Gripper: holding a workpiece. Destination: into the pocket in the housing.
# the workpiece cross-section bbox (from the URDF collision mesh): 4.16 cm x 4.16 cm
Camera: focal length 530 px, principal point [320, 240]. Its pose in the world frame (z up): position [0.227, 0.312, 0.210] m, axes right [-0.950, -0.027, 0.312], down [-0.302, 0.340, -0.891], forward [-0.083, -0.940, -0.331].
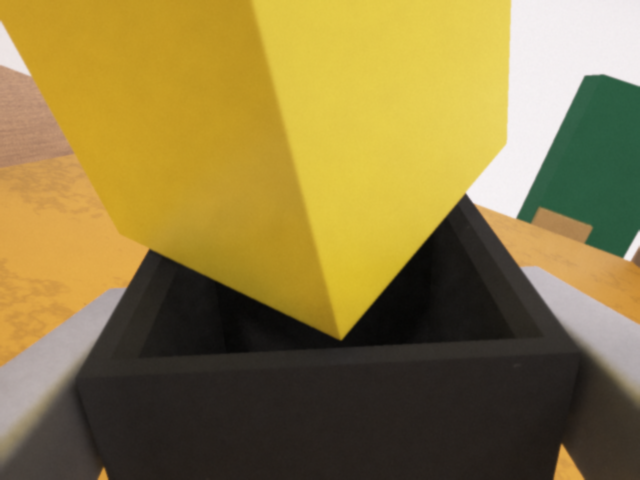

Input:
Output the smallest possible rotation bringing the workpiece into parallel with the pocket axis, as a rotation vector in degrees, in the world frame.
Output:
[12, -8, -4]
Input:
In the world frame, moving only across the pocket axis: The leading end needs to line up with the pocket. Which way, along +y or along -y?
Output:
+y
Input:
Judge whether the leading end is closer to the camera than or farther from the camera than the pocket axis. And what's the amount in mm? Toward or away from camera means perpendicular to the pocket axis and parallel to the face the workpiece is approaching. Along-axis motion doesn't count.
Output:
2.6 mm farther
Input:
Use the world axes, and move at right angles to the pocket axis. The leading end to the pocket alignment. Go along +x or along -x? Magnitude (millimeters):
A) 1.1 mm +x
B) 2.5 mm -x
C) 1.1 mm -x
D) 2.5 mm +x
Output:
C
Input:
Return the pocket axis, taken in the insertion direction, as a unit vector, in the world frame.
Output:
[-0.35, -0.12, -0.93]
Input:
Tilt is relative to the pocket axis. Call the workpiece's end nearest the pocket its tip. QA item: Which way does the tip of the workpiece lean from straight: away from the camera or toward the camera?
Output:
The tip leans 12.2° away from the camera.
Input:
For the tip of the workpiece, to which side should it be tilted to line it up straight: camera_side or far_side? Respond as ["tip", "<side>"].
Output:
["tip", "camera_side"]
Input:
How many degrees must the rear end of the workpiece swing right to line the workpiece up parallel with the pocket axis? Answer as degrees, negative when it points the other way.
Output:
8.8
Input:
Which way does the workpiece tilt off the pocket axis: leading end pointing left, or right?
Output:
Right
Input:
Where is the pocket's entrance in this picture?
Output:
[321, 247]
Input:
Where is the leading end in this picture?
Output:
[312, 194]
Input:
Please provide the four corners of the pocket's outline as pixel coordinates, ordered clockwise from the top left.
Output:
[201, 199], [435, 187], [520, 327], [132, 347]
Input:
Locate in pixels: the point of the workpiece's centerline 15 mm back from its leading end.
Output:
[289, 101]
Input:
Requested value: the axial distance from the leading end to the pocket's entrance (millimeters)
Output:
7.7
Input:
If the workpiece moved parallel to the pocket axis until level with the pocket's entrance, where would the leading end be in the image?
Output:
[315, 240]
